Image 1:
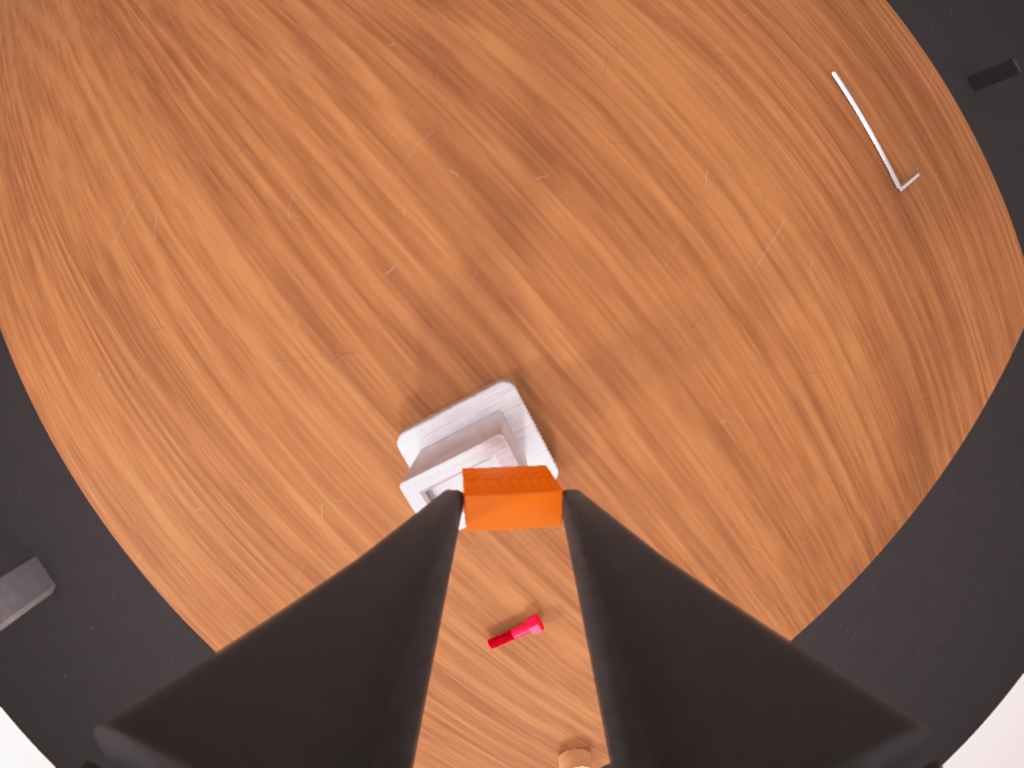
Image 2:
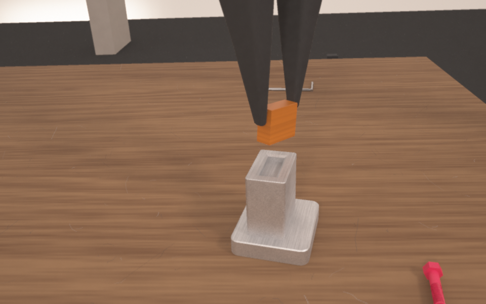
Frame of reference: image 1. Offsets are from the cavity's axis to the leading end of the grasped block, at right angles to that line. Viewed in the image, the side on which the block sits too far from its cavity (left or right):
Right
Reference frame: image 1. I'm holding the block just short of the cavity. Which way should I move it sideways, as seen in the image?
Left.
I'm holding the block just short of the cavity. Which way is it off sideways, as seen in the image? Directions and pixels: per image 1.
Right.
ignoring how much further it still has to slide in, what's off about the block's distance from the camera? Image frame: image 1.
it's too close
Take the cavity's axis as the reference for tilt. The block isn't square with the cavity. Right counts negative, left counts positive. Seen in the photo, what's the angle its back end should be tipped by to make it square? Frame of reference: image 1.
6°
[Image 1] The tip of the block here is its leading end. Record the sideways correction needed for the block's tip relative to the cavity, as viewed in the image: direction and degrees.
Right, 6°
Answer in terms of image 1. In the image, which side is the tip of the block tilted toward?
Left
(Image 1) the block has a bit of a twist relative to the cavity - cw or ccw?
cw
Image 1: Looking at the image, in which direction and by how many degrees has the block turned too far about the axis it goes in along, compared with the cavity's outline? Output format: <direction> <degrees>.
clockwise 27
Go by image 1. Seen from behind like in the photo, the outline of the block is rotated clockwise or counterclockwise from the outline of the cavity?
clockwise
